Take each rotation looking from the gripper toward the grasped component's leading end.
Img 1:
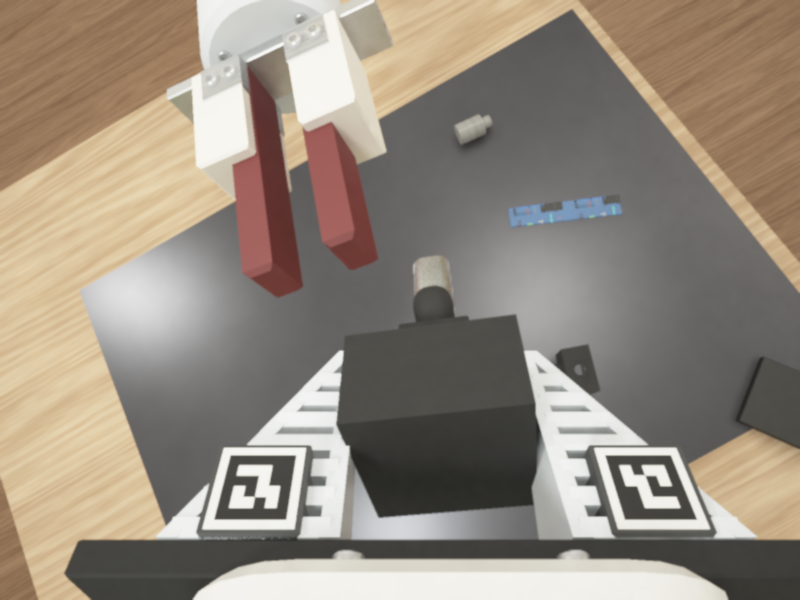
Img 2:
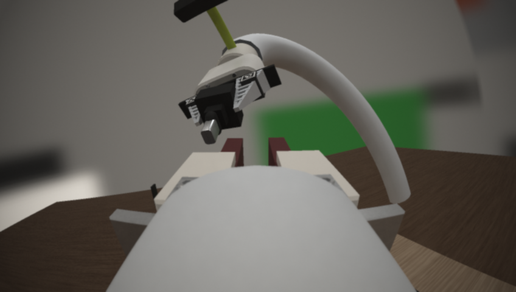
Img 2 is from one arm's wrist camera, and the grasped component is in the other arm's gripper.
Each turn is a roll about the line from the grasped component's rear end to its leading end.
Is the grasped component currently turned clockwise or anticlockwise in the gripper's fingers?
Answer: anticlockwise

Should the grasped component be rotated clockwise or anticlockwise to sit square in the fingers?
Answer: clockwise
